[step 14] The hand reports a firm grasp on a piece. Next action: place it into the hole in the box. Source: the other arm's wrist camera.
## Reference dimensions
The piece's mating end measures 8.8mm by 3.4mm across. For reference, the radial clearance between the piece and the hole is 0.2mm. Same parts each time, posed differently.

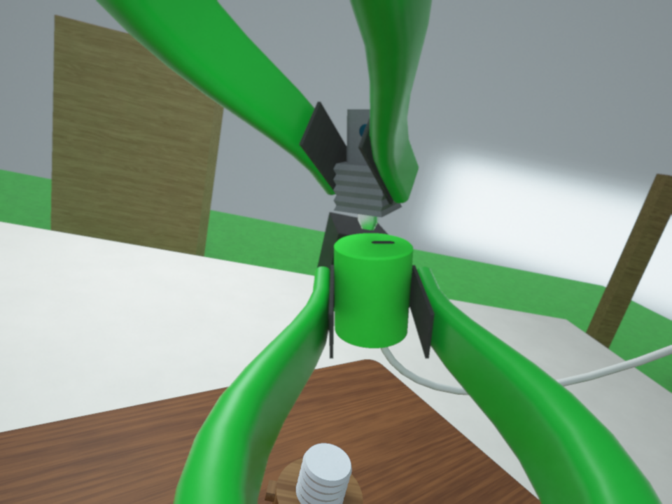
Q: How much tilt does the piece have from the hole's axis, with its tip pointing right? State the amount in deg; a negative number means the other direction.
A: 0
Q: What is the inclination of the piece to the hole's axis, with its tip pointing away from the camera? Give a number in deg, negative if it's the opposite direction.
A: 0

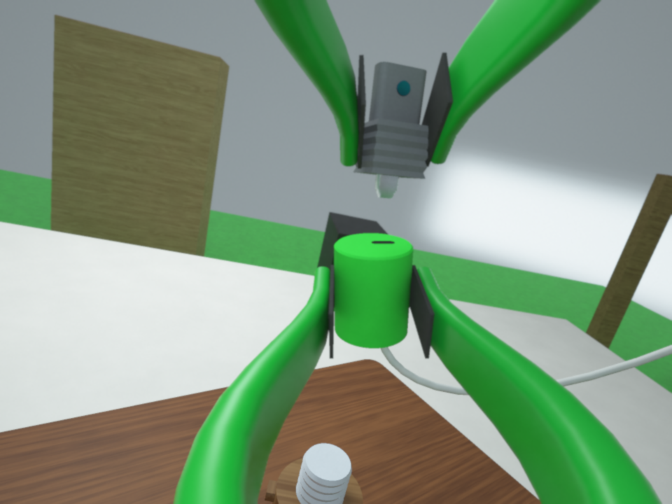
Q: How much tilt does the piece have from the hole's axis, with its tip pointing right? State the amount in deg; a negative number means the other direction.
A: -5
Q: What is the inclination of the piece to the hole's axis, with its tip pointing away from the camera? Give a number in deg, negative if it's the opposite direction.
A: -10

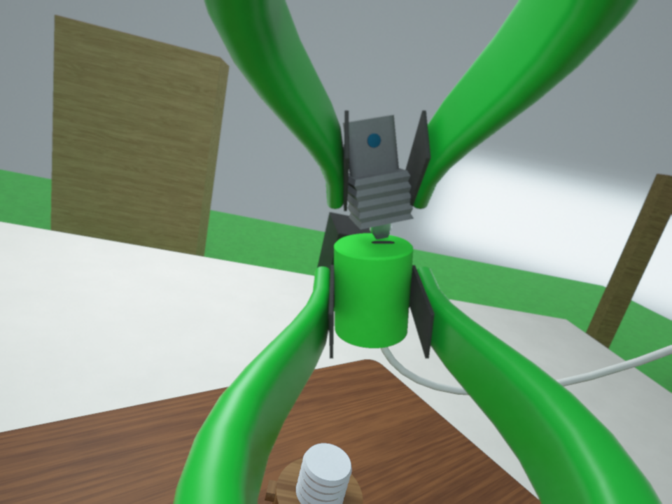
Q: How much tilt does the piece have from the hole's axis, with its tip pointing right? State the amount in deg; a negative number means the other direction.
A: 8
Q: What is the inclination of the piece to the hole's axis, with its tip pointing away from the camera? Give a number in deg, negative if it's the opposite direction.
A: 1

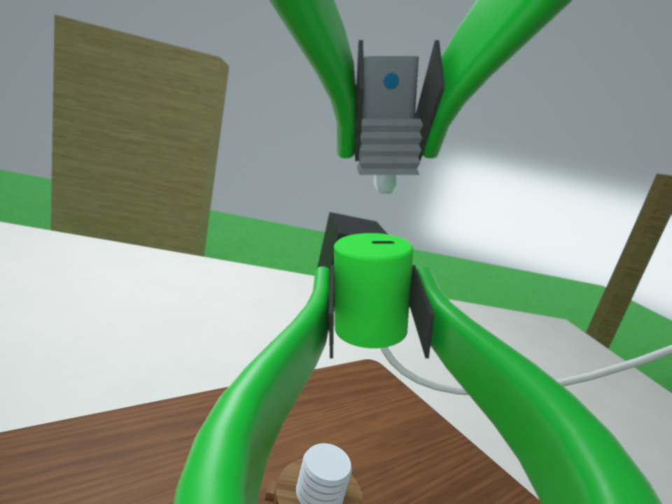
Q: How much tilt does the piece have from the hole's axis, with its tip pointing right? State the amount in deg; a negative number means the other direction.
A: 0
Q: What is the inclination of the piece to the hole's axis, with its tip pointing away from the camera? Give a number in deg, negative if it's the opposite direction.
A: 0

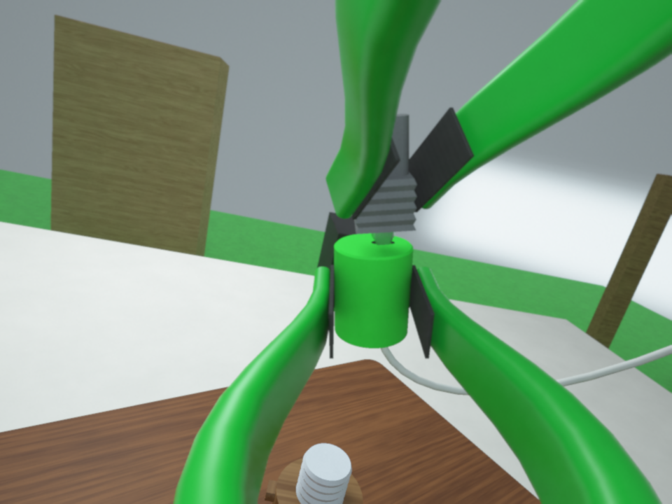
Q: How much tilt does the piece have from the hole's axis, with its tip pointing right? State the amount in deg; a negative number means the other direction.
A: 3
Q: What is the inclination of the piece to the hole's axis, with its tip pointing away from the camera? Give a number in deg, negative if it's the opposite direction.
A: 4

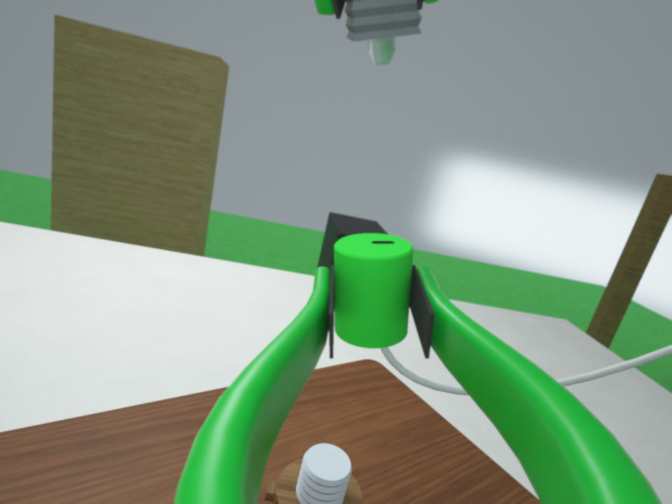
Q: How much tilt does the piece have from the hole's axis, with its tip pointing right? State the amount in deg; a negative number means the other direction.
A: 4
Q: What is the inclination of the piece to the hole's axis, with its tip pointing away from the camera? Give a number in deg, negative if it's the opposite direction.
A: 13

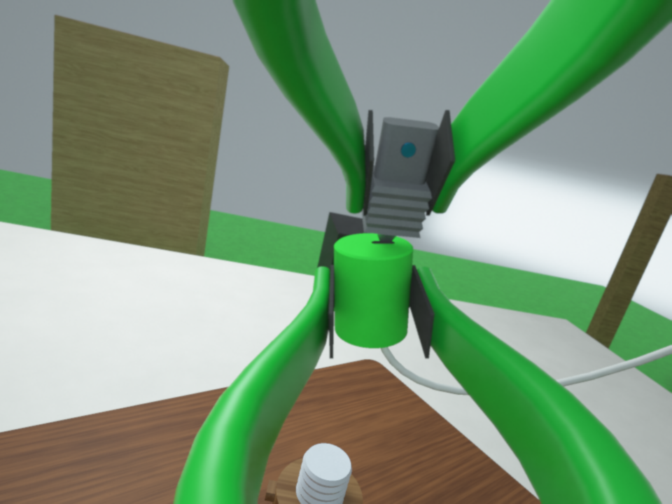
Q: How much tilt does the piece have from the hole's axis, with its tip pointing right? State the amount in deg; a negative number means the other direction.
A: -9
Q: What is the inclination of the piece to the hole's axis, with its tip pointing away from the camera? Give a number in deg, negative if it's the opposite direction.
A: 13
